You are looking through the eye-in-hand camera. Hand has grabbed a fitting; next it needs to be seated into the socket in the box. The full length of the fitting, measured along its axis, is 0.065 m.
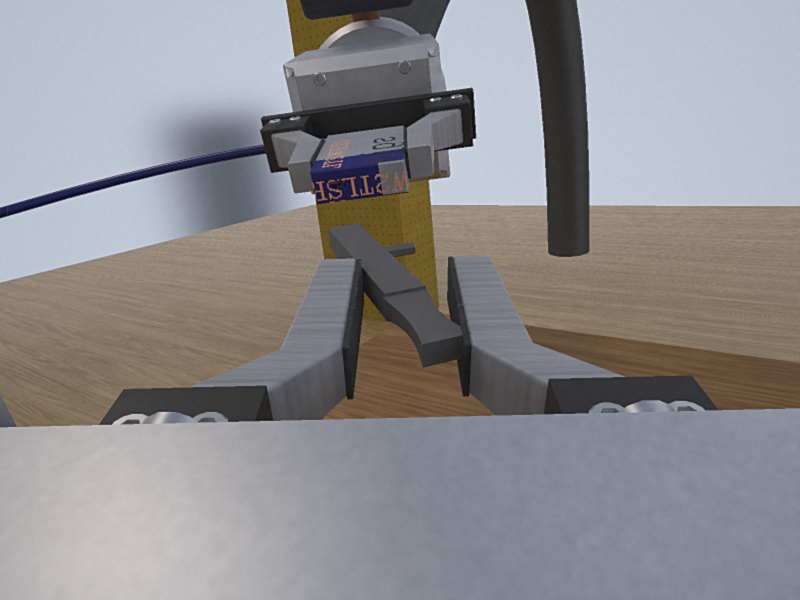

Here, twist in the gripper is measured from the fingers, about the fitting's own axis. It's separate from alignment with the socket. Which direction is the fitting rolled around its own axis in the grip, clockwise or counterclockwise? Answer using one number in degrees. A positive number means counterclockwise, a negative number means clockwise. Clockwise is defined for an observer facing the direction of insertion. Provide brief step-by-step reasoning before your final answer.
Across its tip, its midline runs from x=330, y=230 to x=345, y=227
Square in the fingers, that would run from x=330, y=229 to x=345, y=227
So it's rolled about 1° counterclockwise
=> 1
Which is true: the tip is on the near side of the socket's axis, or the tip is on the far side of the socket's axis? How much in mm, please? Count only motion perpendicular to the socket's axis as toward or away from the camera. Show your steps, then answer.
Tip at x=337, y=228, socket at x=338, y=184
Gap along the axis ≈ 29.6 mm
Pushed straight in, it lands at x=347, y=191
Its miss has a component of 4.0 px to the far side
Scale that way ≈ 3.21 px/mm
Offset = 4.0 / 3.21 = 1.2 mm
=> Far side, 1.2 mm
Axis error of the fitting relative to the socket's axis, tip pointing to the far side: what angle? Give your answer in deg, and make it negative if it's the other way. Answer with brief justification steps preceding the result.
Tip at x=337, y=228
50 mm back along its center line: x=411, y=309
If it were straight, that would be at x=308, y=340
The difference has a component of 47.9 px to the near side
At about 4.99 px/mm, that's 47.9 / 4.99 = 9.6 mm
Its rear end leans asin(9.6 / 50) = 11° that way, so its tip points to the far side
=> 11
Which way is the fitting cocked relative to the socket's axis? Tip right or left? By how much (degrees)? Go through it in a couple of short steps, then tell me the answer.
Tip at x=337, y=228
50 mm back along its center line: x=411, y=309
If it were straight, that would be at x=308, y=340
The difference has a component of 88.7 px right
At about 5.85 px/mm, that's 88.7 / 5.85 = 15.2 mm
Its rear end leans asin(15.2 / 50) = 18° that way, so its tip points left
=> Left, 18°
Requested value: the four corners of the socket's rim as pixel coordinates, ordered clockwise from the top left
x=330, y=182, x=344, y=180, x=345, y=186, x=331, y=188
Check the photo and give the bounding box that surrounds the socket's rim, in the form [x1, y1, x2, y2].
[330, 180, 345, 188]
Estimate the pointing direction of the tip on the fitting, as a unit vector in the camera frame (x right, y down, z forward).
[-0.36, -0.38, 0.85]
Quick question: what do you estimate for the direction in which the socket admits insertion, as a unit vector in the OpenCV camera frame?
[-0.01, -0.49, 0.87]
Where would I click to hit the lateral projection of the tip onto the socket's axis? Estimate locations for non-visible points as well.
x=326, y=220
